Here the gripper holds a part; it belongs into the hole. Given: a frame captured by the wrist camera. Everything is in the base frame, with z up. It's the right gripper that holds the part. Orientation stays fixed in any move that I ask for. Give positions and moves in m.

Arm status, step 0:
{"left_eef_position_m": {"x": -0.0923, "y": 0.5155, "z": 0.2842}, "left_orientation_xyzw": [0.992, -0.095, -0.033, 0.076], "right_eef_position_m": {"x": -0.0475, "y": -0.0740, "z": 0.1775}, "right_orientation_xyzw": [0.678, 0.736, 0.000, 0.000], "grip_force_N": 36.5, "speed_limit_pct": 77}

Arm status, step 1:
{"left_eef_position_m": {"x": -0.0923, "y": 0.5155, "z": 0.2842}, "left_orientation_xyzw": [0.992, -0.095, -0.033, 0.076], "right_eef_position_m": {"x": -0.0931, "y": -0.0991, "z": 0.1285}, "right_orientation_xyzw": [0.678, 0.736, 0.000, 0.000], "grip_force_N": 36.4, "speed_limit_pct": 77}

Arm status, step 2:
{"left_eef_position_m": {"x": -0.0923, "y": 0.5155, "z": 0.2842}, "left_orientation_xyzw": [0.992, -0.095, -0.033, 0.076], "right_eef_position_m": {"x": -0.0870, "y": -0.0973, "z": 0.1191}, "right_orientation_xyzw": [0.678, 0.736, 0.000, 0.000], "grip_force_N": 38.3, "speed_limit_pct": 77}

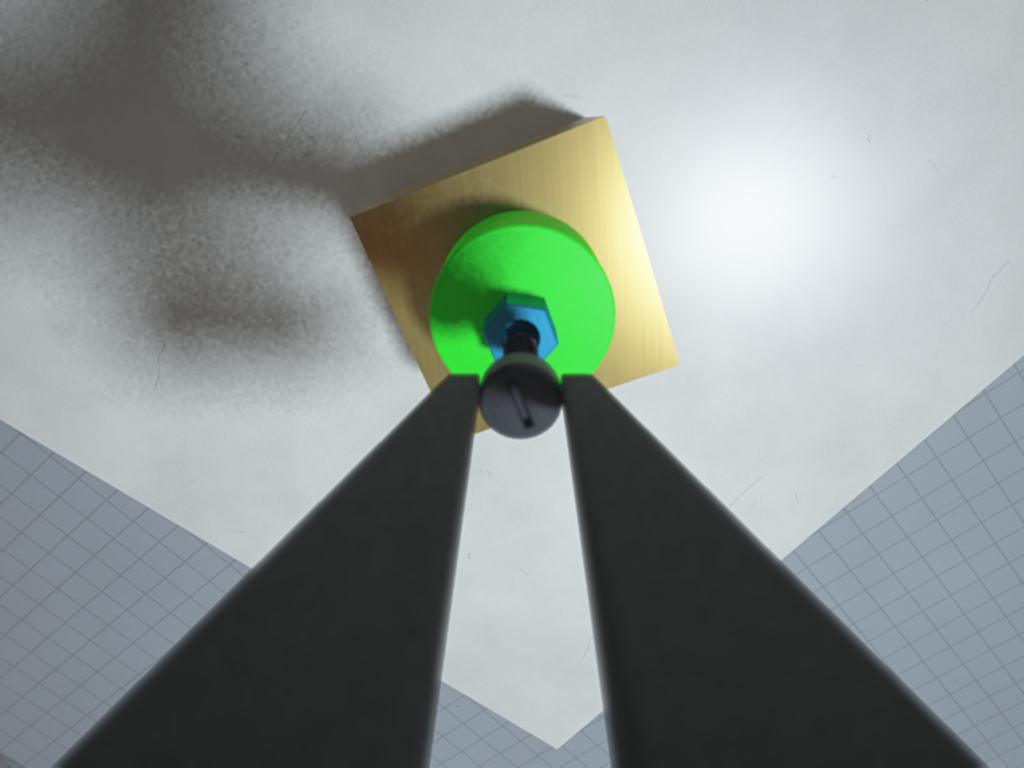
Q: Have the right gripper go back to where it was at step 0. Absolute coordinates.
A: {"x": -0.0475, "y": -0.0740, "z": 0.1775}

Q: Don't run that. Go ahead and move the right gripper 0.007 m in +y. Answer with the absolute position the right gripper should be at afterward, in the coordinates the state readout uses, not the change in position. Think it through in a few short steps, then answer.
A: Now at {"x": -0.0870, "y": -0.0973, "z": 0.1191}
Move by {"x": 0.0000, "y": 0.0070, "z": 0.0000}
x: -0.0870 + 0.0000 = -0.0870
y: -0.0973 + 0.0070 = -0.0903
z: 0.1191 + 0.0000 = 0.1191
Answer: {"x": -0.0870, "y": -0.0903, "z": 0.1191}

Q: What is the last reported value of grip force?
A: 38.3 N
